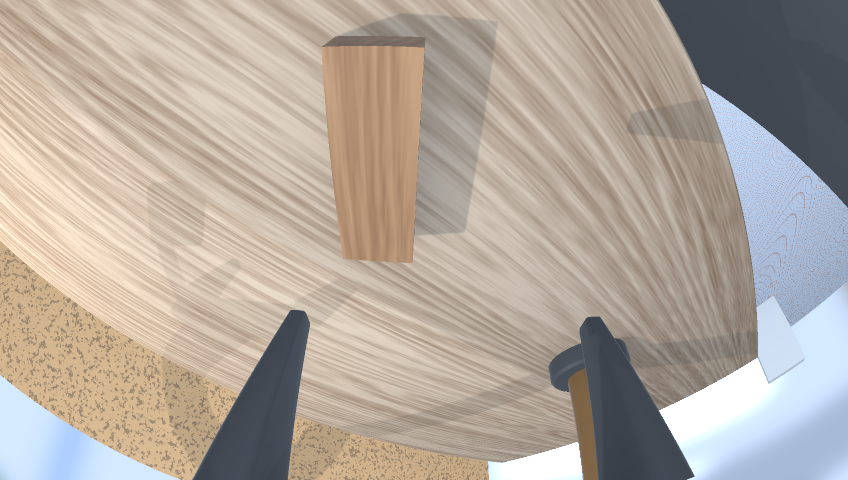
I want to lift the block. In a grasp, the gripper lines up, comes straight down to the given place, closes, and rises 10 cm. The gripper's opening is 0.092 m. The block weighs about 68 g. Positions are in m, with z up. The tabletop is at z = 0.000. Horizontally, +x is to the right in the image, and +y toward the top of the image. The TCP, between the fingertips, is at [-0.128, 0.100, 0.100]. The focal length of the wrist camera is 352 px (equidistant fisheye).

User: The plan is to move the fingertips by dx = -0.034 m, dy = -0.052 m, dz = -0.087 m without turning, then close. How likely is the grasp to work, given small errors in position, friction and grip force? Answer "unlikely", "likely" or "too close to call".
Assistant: likely

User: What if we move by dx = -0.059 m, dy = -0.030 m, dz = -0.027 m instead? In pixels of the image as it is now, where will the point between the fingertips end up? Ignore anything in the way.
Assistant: [311, 306]
